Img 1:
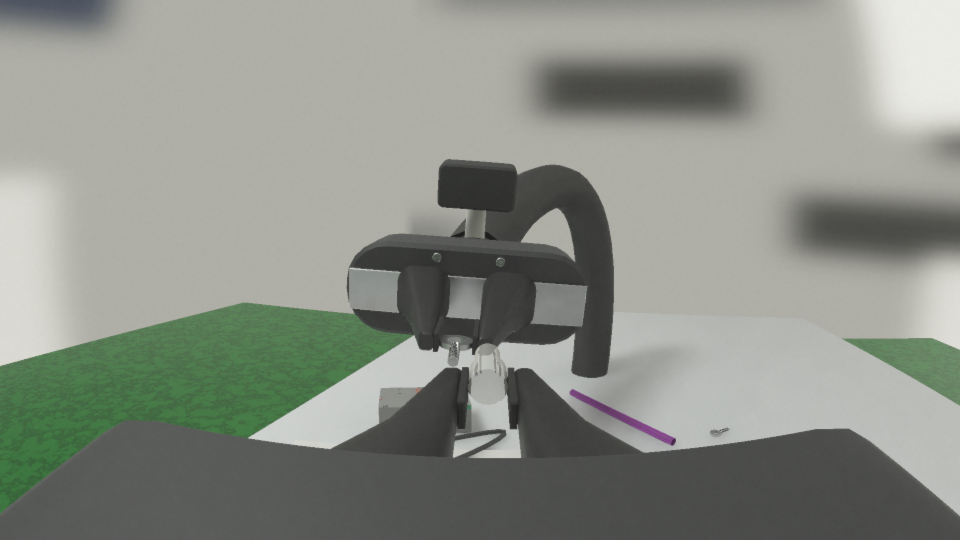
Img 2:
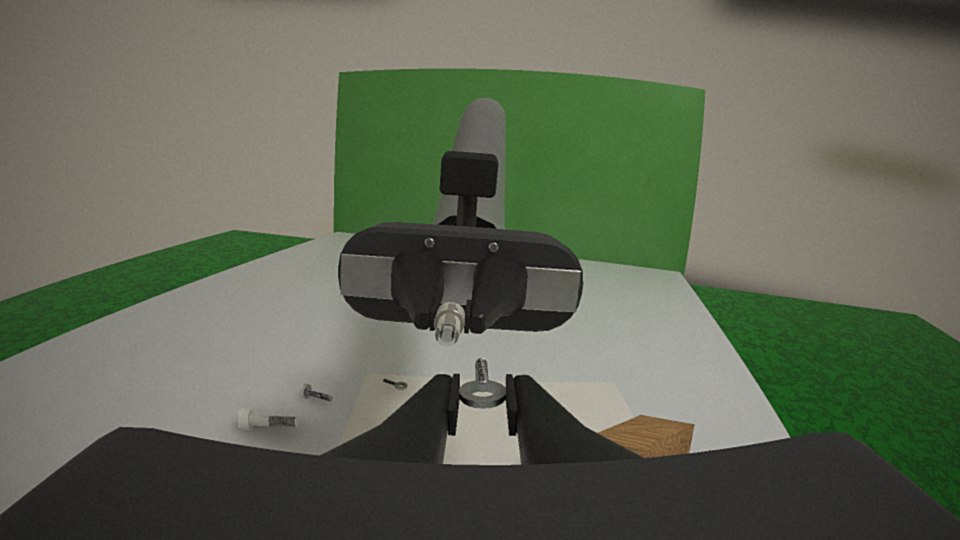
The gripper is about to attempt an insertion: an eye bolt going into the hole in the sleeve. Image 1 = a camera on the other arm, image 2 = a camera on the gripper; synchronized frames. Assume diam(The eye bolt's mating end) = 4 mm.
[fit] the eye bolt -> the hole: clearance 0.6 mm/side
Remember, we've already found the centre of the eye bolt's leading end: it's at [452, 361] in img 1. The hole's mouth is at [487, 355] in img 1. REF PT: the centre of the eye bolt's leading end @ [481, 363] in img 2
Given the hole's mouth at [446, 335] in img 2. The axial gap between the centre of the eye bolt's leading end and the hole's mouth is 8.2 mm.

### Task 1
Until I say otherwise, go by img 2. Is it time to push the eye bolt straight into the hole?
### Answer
Not yet. Tilt the eye bolt's tail end 2° closer to the camera, pivoting on its tip. Move the eye bolt 12 mm left and 6 mm closer to the camera. Then guide it straight in.
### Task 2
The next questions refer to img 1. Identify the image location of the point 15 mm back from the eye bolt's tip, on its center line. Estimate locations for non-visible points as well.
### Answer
[455, 347]
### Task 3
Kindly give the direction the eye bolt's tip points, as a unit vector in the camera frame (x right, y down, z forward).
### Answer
[0.00, 0.16, -0.99]
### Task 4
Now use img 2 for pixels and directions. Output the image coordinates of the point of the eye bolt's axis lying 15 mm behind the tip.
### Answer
[482, 383]
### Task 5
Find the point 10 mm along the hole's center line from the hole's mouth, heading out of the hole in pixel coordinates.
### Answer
[445, 345]
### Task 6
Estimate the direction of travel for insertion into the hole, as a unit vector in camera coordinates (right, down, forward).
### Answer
[-0.01, -0.18, 0.98]
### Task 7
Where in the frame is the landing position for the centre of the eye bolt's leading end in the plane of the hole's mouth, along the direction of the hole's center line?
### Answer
[480, 354]
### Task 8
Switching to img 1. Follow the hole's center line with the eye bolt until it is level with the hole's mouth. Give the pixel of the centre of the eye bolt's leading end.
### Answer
[451, 371]
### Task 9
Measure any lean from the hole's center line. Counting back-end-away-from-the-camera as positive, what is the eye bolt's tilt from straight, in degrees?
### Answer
2 degrees
